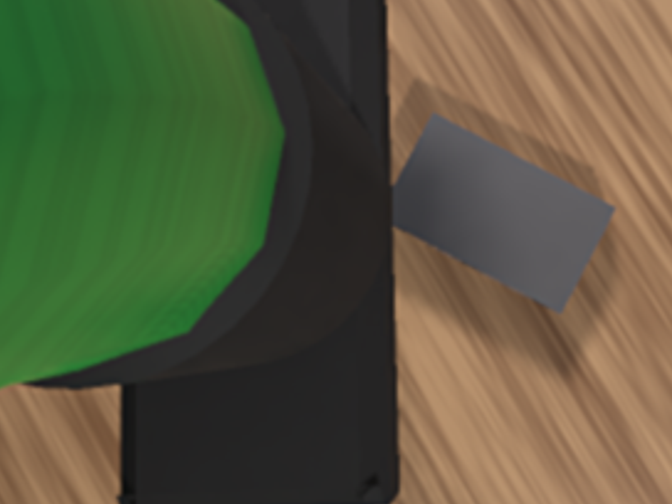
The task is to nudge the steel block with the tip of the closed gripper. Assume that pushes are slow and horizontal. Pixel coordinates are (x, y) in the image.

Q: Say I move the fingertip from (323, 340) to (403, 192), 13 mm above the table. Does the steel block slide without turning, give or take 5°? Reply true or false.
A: false
